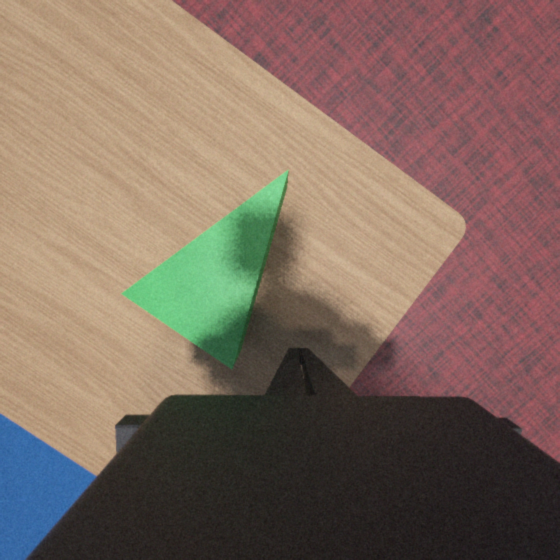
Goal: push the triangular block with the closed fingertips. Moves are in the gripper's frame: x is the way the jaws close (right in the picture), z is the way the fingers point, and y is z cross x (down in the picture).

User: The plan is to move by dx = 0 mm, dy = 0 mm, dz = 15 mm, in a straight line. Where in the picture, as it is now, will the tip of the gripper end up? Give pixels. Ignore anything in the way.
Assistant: [296, 342]

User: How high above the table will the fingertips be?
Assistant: -10 mm

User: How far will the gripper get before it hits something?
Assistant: About 7 mm

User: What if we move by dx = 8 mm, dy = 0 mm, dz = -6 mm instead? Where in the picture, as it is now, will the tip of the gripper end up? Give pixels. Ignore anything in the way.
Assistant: [312, 354]

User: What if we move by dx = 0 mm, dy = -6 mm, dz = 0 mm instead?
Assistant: [298, 340]

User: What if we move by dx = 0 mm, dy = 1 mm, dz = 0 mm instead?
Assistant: [298, 351]

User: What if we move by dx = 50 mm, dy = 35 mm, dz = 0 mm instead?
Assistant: [380, 406]

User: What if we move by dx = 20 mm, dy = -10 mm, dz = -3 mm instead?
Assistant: [333, 336]
